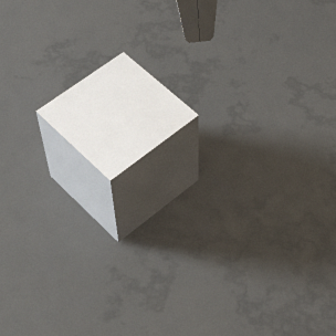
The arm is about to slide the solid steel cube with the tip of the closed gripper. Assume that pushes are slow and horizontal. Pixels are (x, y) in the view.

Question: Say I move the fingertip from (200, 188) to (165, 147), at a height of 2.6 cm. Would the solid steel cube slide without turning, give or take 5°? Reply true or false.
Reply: false
